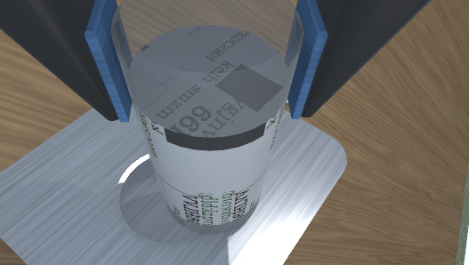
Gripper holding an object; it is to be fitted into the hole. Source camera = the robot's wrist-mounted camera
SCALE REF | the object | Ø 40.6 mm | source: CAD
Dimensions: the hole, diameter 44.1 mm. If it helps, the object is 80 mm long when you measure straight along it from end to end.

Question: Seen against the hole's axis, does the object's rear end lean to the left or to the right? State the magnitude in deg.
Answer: Left, 1 degree
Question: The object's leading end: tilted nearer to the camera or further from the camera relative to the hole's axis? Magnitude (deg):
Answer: 0 degrees
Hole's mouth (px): [172, 193]
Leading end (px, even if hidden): [212, 190]
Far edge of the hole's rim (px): [169, 151]
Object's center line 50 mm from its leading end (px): [210, 110]
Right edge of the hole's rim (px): [222, 188]
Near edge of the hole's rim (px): [174, 242]
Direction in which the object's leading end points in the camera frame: [-0.05, 0.52, 0.85]
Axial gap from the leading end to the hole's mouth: 3 mm
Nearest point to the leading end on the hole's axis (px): [171, 189]
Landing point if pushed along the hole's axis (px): [212, 194]
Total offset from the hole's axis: 17 mm
